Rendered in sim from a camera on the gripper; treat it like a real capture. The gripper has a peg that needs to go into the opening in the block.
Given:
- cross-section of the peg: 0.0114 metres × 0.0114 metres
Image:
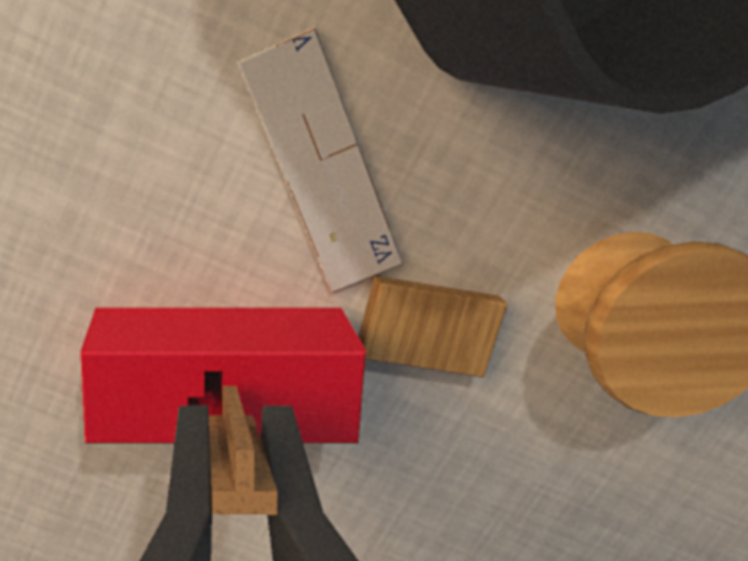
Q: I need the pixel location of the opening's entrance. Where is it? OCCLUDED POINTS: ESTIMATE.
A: (213, 394)
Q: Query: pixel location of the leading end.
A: (229, 408)
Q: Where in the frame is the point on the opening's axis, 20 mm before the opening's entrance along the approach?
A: (216, 439)
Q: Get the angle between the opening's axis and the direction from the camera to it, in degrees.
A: 30 deg
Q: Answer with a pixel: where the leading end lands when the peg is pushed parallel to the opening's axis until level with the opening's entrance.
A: (228, 399)
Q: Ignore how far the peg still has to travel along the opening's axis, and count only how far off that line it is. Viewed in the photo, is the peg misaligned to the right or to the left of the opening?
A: Right
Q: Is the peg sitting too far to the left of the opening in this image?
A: No
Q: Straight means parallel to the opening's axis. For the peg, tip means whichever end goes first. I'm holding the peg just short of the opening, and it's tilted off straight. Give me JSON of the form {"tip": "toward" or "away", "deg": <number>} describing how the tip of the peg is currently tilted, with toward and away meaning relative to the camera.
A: {"tip": "away", "deg": 15}
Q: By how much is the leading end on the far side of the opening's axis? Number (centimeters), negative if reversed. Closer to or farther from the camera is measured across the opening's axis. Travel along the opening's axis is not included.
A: 0.19
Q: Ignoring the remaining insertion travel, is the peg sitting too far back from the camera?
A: Yes.
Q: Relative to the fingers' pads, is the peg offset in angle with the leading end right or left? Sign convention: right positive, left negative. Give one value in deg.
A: 0
